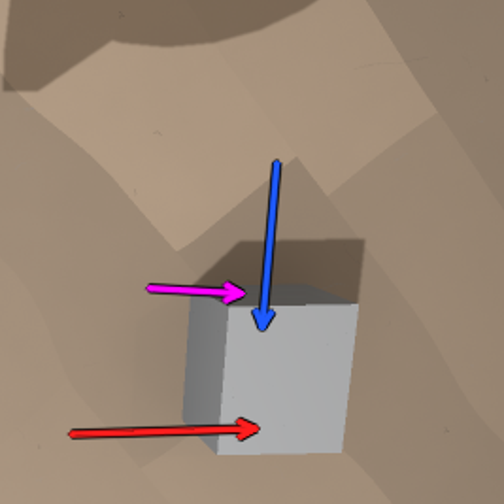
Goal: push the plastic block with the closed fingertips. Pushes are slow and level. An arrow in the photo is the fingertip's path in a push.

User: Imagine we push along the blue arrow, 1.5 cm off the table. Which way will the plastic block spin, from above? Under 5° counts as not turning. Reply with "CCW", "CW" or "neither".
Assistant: neither
